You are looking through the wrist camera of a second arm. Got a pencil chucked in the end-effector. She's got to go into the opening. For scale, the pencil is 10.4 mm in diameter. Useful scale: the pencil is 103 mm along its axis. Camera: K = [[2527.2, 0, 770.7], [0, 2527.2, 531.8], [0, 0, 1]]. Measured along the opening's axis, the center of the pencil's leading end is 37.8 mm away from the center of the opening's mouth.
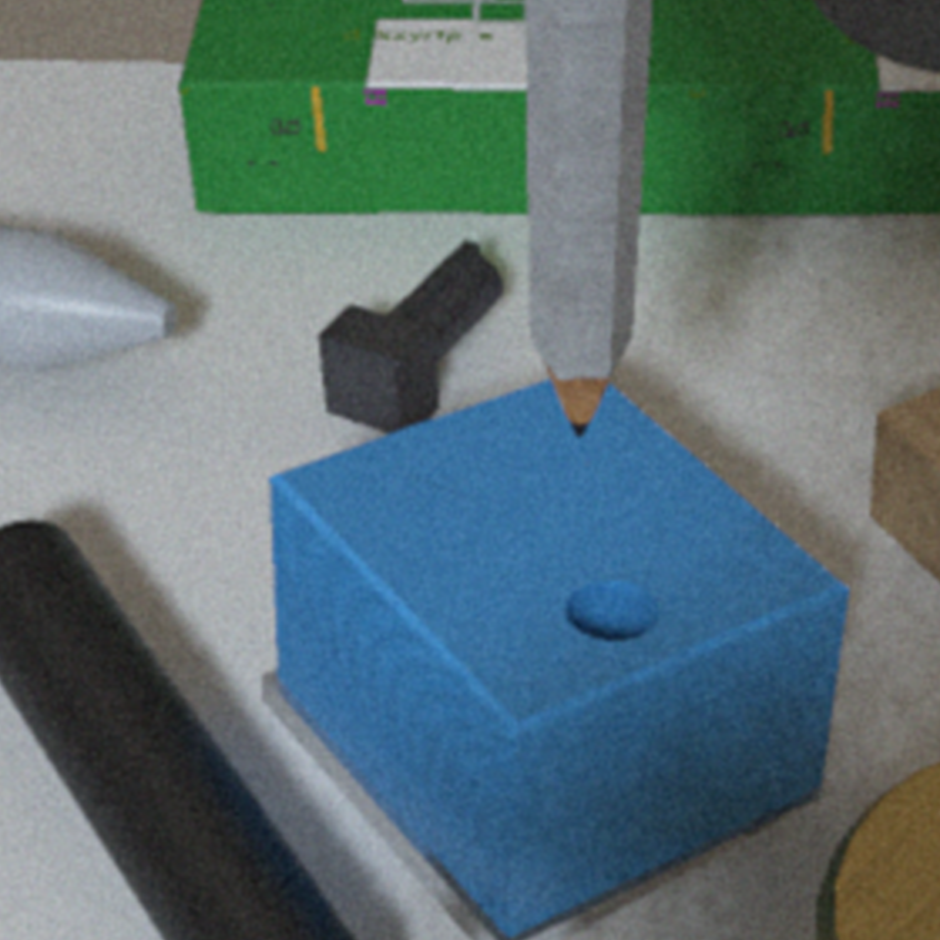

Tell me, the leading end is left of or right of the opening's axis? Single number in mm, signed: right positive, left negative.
-5
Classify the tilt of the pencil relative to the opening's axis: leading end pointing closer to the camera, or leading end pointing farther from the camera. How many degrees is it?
25° farther
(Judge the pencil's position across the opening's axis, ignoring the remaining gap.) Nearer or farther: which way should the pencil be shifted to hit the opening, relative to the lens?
Farther
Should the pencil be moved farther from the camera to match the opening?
Yes
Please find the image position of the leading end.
(579, 433)
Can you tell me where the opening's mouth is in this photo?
(612, 610)
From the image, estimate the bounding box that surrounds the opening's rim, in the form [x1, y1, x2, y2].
[564, 580, 659, 640]
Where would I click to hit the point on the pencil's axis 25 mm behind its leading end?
(582, 309)
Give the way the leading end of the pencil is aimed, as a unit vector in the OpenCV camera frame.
[-0.08, 0.46, 0.89]
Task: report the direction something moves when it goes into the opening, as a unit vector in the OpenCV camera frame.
[-0.09, 0.79, 0.61]
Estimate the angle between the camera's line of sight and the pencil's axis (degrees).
29
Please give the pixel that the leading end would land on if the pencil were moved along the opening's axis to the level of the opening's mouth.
(565, 694)
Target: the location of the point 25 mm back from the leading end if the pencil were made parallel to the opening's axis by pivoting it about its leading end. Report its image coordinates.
(589, 234)
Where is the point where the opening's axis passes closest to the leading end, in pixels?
(629, 353)
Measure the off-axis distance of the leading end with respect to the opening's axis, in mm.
17
